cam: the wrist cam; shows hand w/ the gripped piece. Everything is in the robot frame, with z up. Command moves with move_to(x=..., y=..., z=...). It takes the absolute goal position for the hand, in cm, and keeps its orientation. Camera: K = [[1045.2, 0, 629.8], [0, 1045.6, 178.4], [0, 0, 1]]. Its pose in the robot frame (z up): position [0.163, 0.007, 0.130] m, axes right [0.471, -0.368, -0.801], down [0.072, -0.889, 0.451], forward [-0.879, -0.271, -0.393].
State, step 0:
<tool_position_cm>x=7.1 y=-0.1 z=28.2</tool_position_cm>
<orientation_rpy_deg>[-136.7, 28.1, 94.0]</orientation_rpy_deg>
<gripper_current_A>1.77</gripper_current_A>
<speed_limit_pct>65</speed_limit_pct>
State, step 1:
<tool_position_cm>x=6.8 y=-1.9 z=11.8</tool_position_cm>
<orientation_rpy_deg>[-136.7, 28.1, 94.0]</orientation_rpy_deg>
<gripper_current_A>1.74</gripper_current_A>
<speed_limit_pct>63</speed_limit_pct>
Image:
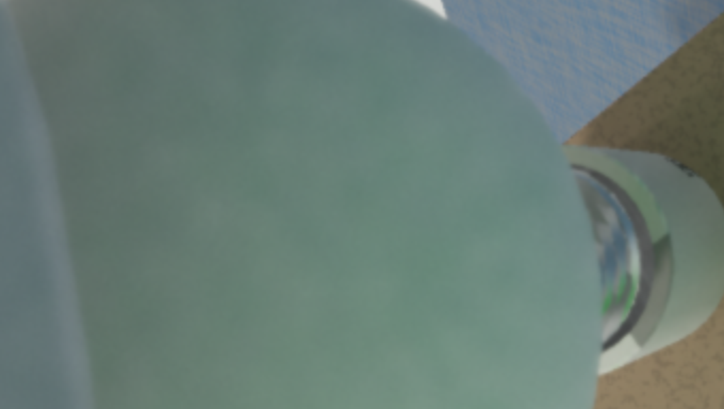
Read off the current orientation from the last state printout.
[-136.7, 28.1, 94.0]
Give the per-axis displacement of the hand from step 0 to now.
x=-0.3 y=-1.8 z=-16.4
